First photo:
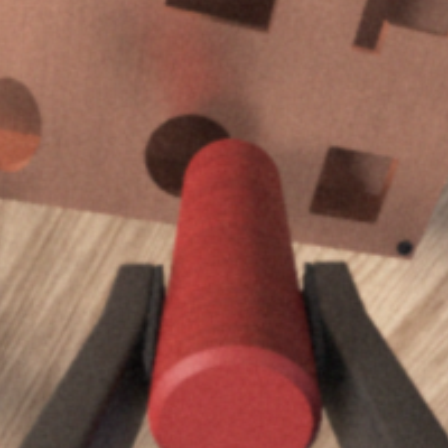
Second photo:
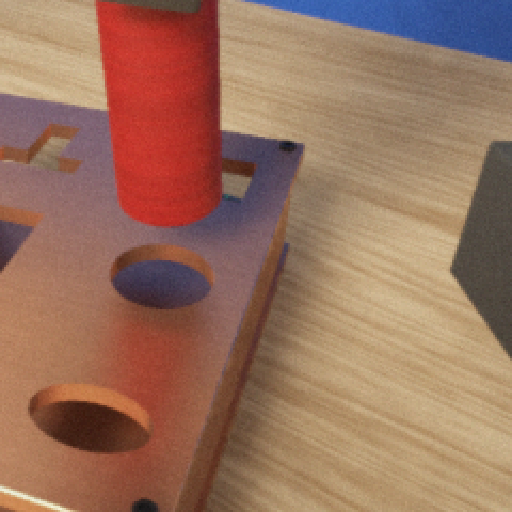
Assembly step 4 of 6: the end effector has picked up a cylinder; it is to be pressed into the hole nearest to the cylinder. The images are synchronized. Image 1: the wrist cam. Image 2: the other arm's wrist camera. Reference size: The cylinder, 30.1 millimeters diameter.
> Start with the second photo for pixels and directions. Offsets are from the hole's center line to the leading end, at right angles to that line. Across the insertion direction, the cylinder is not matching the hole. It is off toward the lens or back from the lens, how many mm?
Back from the lens, 12 mm.
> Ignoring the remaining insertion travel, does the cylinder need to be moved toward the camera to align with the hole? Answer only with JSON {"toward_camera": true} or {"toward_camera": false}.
{"toward_camera": true}
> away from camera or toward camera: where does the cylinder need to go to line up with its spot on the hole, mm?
toward camera, 12 mm
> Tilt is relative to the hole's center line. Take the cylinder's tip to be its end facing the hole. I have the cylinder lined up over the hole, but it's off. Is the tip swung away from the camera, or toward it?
Away from the camera.
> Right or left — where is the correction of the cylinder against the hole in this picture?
Left
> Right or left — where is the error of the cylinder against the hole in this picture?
Right
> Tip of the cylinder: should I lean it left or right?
Left.
